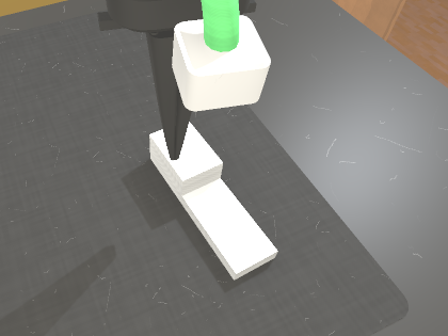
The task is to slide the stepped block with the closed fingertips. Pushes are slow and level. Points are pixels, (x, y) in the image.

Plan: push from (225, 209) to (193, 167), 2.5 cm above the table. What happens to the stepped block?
It slides along with almost no turn.
